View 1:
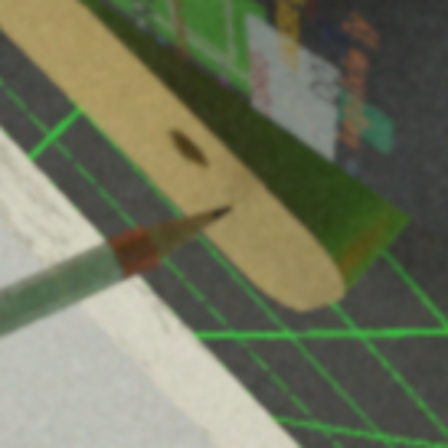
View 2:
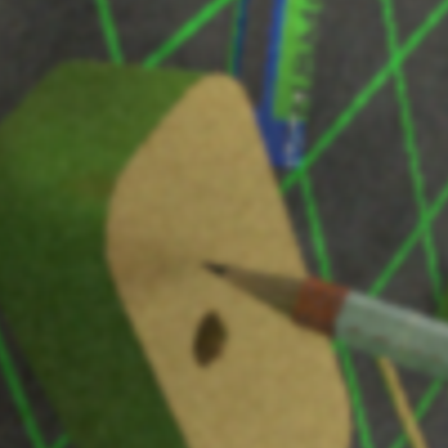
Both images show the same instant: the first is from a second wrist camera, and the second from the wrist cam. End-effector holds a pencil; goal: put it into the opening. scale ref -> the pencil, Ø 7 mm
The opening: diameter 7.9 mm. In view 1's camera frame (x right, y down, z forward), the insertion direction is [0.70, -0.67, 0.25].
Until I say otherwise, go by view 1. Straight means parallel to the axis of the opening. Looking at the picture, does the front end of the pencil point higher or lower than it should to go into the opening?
lower
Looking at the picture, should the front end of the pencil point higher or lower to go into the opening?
higher
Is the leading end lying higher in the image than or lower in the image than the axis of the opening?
Lower
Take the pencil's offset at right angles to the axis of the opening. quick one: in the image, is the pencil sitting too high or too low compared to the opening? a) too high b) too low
b
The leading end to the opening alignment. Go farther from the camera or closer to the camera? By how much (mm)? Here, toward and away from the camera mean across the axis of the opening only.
Closer, 3.8 mm
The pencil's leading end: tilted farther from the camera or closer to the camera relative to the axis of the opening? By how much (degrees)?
Closer, 4°
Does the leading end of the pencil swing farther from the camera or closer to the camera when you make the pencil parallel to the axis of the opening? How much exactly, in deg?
Farther, 4°
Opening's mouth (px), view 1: [188, 149]
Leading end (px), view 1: [231, 207]
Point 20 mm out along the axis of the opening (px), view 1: [98, 237]
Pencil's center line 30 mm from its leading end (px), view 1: [60, 286]
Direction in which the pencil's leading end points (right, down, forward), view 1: [0.90, -0.40, 0.14]
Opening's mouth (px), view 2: [210, 339]
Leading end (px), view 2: [201, 263]
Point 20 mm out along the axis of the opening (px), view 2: [336, 365]
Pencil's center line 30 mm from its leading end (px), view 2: [408, 339]
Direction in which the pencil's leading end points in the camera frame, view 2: [-0.94, -0.31, 0.10]
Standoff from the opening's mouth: 0.3 mm
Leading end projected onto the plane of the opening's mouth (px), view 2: [199, 263]
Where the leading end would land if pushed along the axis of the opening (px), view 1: [233, 206]
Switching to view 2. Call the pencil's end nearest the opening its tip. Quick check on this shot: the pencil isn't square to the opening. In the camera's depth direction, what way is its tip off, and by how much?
Toward the camera, 18°
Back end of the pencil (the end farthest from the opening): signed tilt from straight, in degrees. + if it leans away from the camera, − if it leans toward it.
18°
